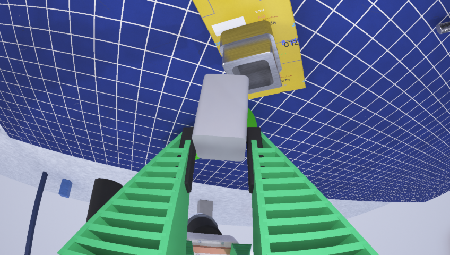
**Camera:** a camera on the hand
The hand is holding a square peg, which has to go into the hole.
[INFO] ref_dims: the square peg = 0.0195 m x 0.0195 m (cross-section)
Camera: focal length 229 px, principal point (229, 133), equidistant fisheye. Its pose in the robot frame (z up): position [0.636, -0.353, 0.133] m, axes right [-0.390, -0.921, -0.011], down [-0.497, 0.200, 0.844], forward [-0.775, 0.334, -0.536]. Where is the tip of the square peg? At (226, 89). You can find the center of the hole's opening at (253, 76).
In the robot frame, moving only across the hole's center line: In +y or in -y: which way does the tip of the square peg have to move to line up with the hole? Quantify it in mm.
8 mm -y

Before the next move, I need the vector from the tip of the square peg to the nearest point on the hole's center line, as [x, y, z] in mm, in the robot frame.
[-18.5, -8.3, 0.0]

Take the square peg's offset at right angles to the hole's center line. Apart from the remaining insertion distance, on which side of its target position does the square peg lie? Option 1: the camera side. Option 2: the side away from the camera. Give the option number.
1

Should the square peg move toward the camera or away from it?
away

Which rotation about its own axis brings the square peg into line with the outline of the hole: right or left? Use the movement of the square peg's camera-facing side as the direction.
left

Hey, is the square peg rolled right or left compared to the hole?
right

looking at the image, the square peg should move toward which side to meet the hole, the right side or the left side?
the right side

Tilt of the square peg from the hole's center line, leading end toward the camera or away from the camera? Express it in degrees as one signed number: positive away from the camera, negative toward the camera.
0

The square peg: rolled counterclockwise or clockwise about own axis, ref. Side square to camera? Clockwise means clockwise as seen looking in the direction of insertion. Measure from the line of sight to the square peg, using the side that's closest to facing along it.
counterclockwise

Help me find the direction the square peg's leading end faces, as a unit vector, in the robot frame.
[-0.02, -0.07, -1.00]

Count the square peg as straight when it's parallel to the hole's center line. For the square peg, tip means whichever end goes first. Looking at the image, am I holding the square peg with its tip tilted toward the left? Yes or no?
No

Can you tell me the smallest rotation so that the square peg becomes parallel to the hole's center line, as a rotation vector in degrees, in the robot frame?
[4, -1, 0]

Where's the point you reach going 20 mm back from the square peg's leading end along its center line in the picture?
(222, 126)

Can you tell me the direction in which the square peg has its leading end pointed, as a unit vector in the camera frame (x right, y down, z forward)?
[0.08, -0.85, 0.52]

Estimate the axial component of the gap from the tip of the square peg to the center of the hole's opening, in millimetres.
24

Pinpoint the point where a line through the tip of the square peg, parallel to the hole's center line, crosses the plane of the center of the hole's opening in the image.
(227, 56)

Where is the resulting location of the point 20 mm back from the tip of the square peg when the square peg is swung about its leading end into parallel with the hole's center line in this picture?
(225, 126)

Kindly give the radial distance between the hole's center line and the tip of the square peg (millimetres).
20

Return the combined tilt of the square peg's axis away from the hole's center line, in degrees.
4
